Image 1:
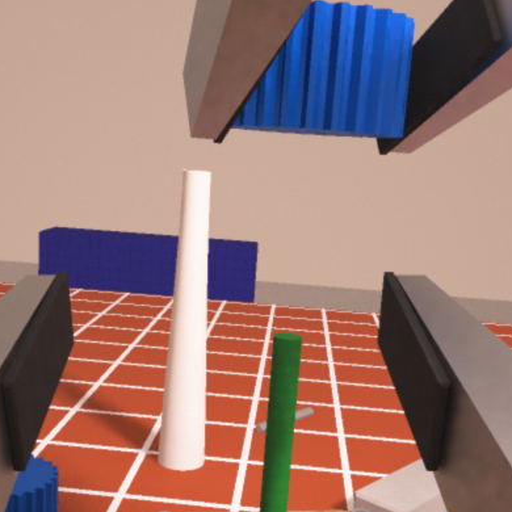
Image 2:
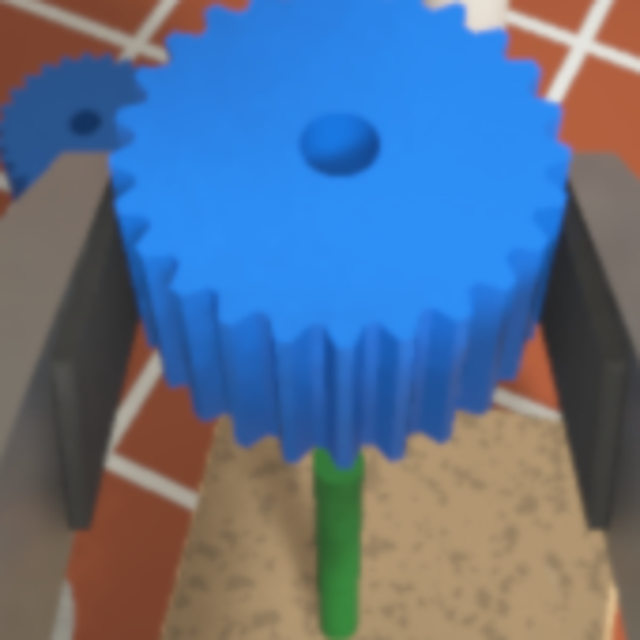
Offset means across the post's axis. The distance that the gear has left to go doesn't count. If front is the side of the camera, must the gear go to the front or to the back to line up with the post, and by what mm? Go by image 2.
To the back, 1.9 mm.
